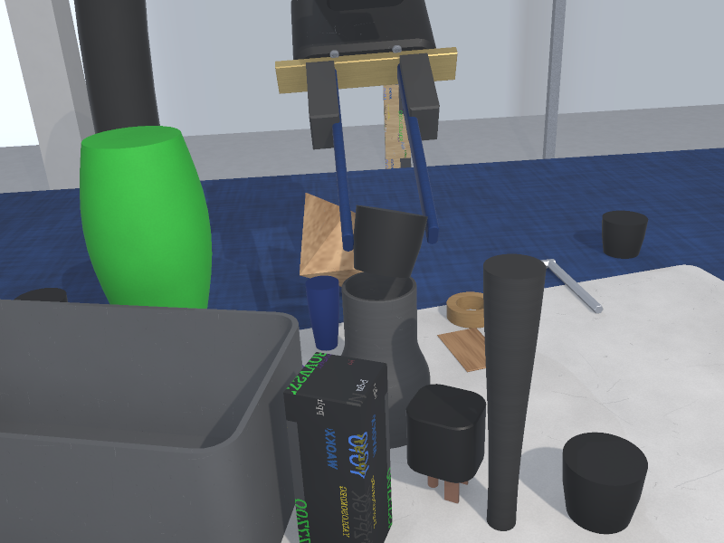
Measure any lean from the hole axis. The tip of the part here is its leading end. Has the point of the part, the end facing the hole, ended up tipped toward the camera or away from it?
Toward the camera
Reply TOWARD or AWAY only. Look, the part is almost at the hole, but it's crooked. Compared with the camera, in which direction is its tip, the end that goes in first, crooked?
TOWARD
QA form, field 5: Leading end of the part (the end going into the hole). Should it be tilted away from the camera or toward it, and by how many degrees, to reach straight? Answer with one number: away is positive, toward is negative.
18°
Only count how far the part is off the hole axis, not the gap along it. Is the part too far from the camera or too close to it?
Too close to the camera, by 5.3 mm.
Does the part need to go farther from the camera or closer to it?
Farther from the camera, by 5.3 mm.
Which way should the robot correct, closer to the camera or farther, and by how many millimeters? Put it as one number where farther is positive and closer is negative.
+5.3 mm
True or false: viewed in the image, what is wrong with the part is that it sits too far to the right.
True
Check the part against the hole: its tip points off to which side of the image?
Left
